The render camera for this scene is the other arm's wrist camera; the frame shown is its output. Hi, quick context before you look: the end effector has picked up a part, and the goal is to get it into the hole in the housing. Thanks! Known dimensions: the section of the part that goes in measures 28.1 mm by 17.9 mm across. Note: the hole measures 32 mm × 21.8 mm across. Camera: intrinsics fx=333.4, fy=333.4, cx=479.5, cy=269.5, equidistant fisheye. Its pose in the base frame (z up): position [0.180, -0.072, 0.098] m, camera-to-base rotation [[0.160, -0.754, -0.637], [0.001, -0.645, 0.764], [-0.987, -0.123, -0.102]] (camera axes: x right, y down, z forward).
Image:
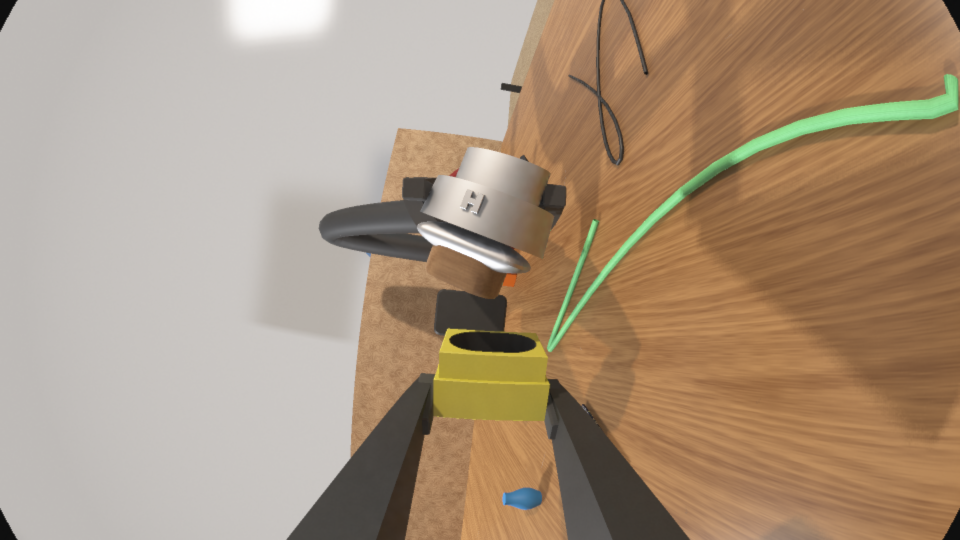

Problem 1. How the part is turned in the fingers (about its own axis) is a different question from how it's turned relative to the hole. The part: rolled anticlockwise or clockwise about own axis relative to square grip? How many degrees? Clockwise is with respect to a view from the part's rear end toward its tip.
20.5 degrees clockwise
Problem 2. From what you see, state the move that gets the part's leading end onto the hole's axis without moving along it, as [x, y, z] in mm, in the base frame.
[1.0, 0.4, -12.8]
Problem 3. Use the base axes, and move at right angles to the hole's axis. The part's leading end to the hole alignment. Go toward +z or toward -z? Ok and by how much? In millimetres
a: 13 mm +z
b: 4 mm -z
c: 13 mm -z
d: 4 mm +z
c
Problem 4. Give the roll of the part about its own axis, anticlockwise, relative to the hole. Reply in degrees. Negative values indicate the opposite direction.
-20.6
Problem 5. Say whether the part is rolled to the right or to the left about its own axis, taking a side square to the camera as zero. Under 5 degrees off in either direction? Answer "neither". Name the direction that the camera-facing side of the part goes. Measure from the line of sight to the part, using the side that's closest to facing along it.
left
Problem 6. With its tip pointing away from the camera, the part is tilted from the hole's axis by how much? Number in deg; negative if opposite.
-0.8
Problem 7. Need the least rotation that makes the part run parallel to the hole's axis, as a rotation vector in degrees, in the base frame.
[10, -15, 1]
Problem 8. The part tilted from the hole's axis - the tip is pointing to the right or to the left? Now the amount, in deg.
18.1 degrees left
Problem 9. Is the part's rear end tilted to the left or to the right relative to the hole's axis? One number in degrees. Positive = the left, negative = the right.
-18.1
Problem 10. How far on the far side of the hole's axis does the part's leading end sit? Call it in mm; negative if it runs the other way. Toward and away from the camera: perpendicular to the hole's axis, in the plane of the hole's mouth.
-1
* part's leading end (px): (459, 283)
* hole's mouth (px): (492, 341)
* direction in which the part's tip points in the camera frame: [-0.36, 0.93, 0.11]
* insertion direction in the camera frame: [-0.05, 0.99, 0.13]
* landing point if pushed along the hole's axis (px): (457, 340)
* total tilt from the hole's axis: 18.1 degrees
